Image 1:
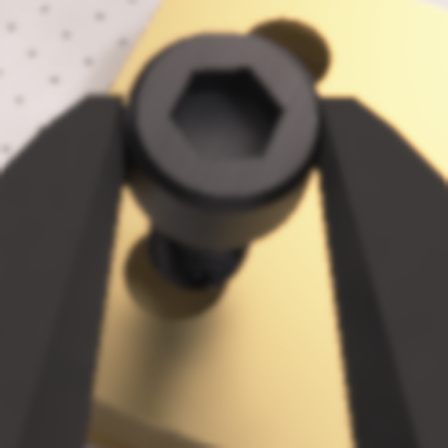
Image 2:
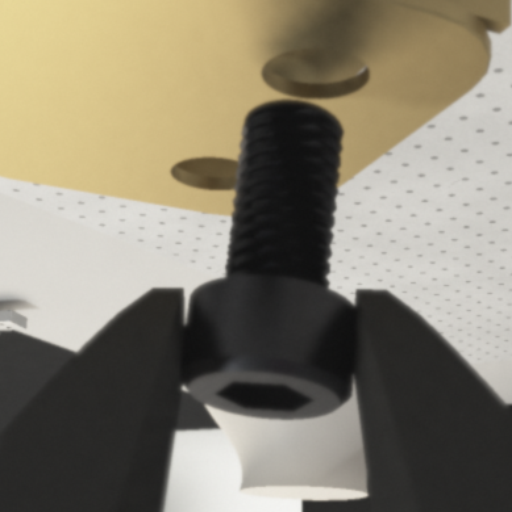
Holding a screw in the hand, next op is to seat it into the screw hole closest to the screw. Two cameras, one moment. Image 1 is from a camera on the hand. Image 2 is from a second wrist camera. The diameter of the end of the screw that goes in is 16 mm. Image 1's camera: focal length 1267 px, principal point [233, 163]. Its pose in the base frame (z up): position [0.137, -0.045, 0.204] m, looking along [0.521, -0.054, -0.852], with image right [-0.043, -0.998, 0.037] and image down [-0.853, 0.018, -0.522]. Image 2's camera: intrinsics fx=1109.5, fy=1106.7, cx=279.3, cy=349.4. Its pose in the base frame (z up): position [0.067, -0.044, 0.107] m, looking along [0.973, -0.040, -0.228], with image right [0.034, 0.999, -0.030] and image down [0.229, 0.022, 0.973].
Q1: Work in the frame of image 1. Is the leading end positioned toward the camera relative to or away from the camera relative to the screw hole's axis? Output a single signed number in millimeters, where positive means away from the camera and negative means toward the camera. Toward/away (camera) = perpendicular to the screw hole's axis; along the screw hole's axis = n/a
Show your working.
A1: Image 1: leading end at [197, 245], screw hole at [176, 270]
Image 2: leading end at [293, 125], screw hole at [315, 75]
Let g be the gap along the axis, d the offset away from image 1's camera, and s the offset to the right in image 1
s ≈ 3.2 mm
In image 1 it looks 3.9 mm out along the axis: 0.45 g + 0.89 d - 0.02 s = 3.9
In image 2 it looks 7.7 mm out along the axis: 0.89 g + 0.46 d - 0.01 s = 7.7
Solving: g = 8.6 mm, d = 0.1 mm
Final answer: +0.1

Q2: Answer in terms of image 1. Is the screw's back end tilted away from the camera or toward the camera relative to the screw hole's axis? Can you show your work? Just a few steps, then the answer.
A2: Leading end at [197, 245]
30 mm back along its center line: [216, 163]
If it were straight, that would be at [200, 138]
The difference has a component of 23.5 px toward the camera
At about 6.47 px/mm, that's 23.5 / 6.47 = 3.6 mm
Its back end leans asin(3.6 / 30) = 7° that way, so its leading end points away from the camera
Final answer: toward

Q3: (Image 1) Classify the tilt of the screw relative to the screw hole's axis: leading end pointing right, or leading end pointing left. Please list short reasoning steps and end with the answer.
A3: Leading end at [197, 245]
30 mm back along its center line: [216, 163]
If it were straight, that would be at [200, 138]
The difference has a component of 15.4 px right
At about 7.63 px/mm, that's 15.4 / 7.63 = 2.0 mm
Its back end leans asin(2.0 / 30) = 4° that way, so its leading end points left
Final answer: left
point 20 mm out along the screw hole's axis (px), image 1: [176, 208]
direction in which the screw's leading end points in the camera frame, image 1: [-0.10, 0.41, 0.90]
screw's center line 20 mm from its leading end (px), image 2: [281, 240]
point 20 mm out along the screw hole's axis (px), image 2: [312, 194]
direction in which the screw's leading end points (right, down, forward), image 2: [0.10, -0.93, 0.34]
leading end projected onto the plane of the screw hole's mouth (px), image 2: [294, 74]
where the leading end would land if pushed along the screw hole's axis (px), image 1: [197, 270]
